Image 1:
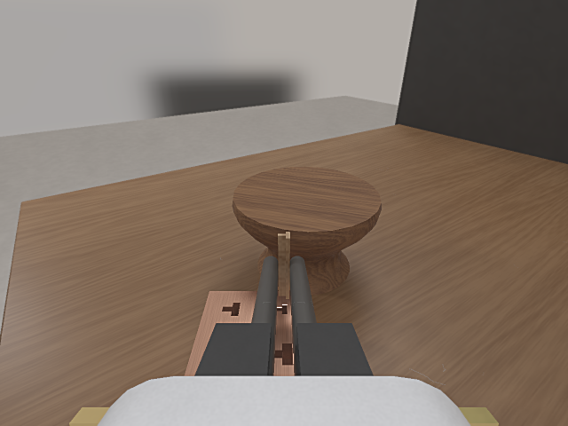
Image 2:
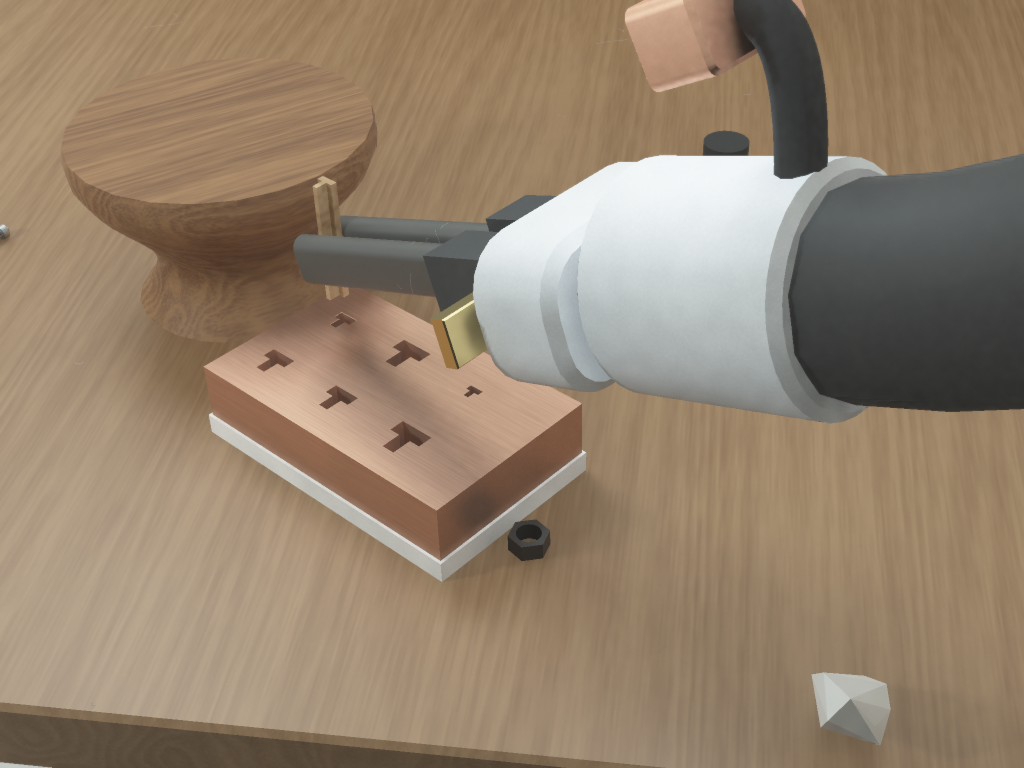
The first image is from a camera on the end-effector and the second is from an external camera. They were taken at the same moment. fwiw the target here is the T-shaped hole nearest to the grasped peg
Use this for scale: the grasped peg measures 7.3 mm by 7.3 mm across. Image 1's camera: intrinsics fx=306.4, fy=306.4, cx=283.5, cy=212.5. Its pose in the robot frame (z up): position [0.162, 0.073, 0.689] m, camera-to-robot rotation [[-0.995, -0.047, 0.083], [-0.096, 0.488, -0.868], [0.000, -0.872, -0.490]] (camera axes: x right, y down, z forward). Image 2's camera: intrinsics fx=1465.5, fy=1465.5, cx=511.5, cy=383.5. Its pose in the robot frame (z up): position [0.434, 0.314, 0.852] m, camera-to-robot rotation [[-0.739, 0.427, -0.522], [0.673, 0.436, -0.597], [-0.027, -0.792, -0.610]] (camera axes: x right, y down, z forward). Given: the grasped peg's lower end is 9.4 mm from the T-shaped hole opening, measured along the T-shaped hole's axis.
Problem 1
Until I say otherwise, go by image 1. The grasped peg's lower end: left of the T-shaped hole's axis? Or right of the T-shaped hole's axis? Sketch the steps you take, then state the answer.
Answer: Tip at [284, 295], T-shaped hole at [281, 309]
Gap along the axis ≈ 9.4 mm
Pushed straight in, it lands at [284, 305]
Its miss has a component of 2.8 px right
Scale that way ≈ 1.45 px/mm
Offset = 2.8 / 1.45 = 1.9 mm
So: Right
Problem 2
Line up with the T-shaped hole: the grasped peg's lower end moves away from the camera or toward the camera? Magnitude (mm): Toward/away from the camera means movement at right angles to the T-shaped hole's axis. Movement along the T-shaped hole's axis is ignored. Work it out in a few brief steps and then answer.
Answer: Image 1: tip at [284, 295], T-shaped hole at [281, 309]
Image 2: tip at [335, 295], T-shaped hole at [340, 321]
Let g be the gap along the axis, d the offset away from image 1's camera, and s the offset to the right in image 1
s ≈ 1.9 mm
In image 1 it looks 9.2 mm out along the axis: 0.69 g + 0.73 d = 9.2
In image 2 it looks -0.8 mm across the axis (right is positive): -0.63 d + 0.78 s = -0.8
Solving: g = 9.5 mm, d = 3.6 mm
So: Toward, 3.6 mm
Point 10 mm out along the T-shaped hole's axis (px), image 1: [281, 298]
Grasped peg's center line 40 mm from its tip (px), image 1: [284, 246]
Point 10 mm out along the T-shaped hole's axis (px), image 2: [338, 299]
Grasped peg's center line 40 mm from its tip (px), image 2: [324, 204]
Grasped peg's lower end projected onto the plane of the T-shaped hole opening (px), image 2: [338, 315]
